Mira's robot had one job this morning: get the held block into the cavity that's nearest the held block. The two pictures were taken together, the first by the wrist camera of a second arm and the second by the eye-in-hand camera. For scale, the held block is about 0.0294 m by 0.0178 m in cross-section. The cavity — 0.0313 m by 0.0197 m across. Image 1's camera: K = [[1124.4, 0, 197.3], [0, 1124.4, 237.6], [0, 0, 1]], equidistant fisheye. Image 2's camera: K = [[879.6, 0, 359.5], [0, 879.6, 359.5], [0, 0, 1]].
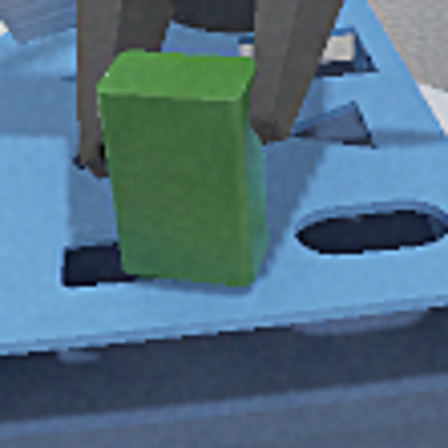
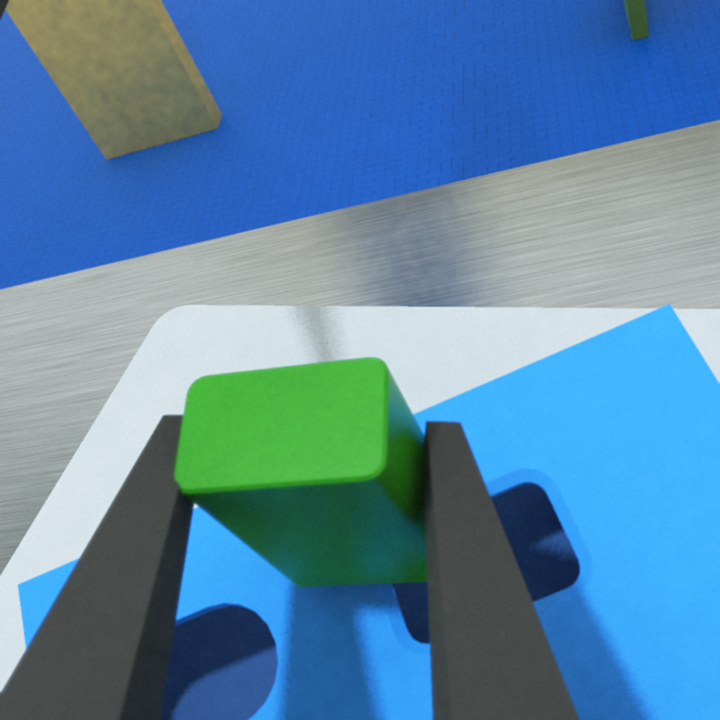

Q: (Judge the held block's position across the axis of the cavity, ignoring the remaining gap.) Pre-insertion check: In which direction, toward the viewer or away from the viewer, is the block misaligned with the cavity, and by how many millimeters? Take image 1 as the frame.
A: Toward the viewer, 10 mm
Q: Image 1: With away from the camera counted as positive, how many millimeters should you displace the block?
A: 10 mm
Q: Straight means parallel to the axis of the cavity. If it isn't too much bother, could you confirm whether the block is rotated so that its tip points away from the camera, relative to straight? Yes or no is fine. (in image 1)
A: Yes
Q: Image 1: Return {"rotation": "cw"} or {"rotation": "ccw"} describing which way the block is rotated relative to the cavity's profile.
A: {"rotation": "cw"}
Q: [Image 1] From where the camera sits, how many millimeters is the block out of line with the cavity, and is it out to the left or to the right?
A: 15 mm, to the right
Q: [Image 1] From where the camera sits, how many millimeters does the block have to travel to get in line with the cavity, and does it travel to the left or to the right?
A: 15 mm, to the left
